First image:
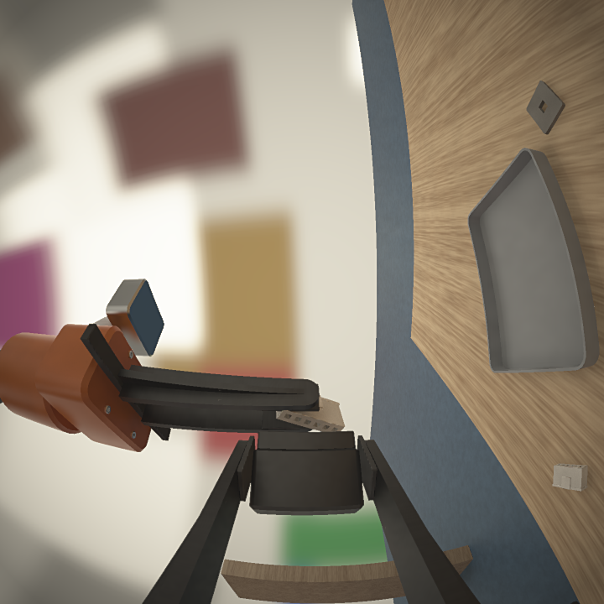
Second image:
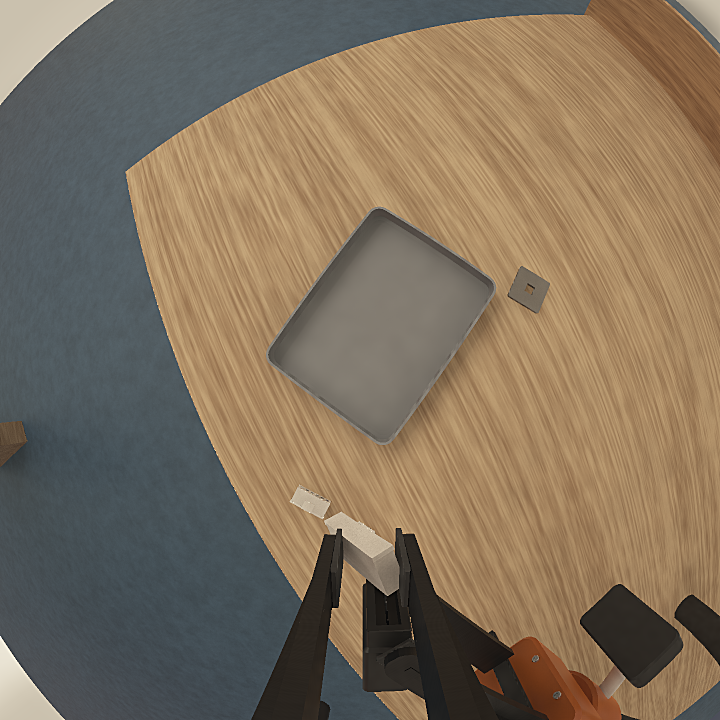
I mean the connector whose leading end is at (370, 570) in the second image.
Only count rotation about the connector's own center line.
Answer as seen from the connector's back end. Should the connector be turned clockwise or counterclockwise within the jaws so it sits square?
Clockwise
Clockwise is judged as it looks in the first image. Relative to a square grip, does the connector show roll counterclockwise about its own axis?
No
